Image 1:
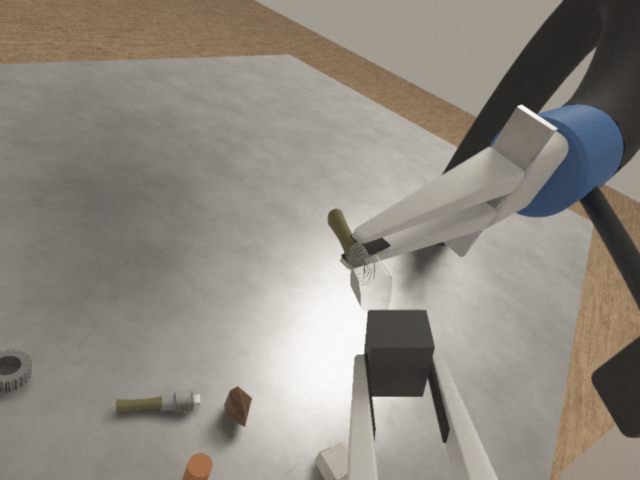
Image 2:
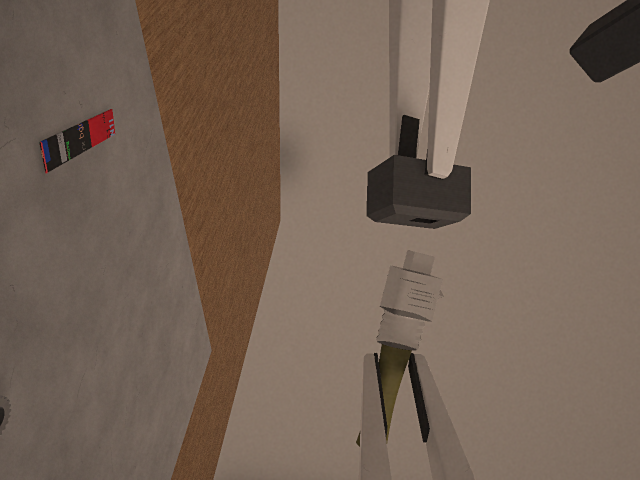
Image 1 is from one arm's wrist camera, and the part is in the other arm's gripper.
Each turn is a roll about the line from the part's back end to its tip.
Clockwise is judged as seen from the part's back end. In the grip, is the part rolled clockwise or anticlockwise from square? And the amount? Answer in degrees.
clockwise, 17°

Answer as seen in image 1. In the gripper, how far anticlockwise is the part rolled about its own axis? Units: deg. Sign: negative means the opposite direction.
17

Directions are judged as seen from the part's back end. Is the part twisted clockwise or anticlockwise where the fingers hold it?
clockwise

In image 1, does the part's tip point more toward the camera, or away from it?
toward
